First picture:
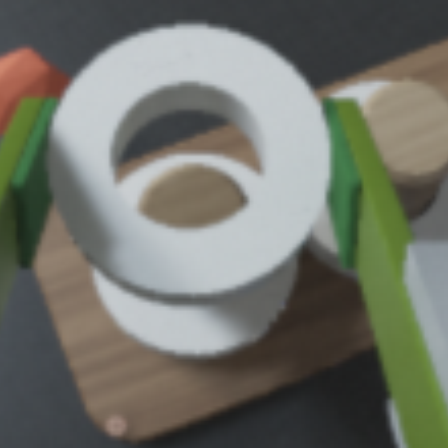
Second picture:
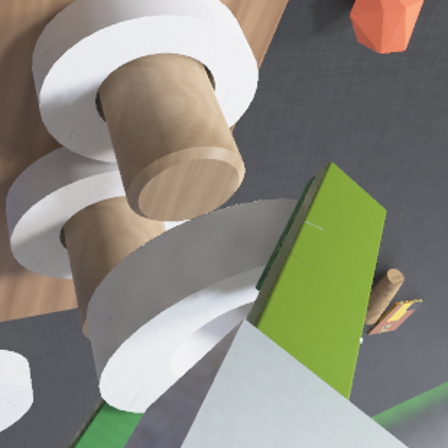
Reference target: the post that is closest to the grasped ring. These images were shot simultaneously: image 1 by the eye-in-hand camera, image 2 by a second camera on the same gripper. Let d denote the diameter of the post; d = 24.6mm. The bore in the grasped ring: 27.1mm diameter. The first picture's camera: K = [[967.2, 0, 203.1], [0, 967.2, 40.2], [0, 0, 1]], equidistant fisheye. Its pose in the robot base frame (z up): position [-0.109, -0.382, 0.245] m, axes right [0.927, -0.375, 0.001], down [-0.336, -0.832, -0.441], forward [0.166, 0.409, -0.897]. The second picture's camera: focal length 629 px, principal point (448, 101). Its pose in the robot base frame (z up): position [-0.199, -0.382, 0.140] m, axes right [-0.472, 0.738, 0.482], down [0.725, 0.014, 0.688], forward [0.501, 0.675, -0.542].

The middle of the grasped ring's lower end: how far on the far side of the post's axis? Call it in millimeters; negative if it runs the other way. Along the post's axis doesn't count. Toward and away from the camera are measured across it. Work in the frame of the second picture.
0
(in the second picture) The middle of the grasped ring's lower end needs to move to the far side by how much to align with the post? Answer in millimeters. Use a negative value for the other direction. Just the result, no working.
0
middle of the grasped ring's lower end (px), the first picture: (189, 177)
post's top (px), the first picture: (193, 216)
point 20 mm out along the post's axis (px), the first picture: (192, 187)
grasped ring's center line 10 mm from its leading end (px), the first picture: (188, 160)
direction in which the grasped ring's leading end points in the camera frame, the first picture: [0.00, 0.44, 0.90]
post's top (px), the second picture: (190, 191)
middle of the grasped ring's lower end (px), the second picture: (226, 278)
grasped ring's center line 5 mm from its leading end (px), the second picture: (233, 299)
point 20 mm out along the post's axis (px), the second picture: (216, 267)
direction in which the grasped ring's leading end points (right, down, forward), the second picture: [-0.48, -0.69, 0.55]
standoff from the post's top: 23 mm
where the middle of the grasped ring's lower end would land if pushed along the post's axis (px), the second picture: (196, 190)
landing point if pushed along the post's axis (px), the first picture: (191, 211)
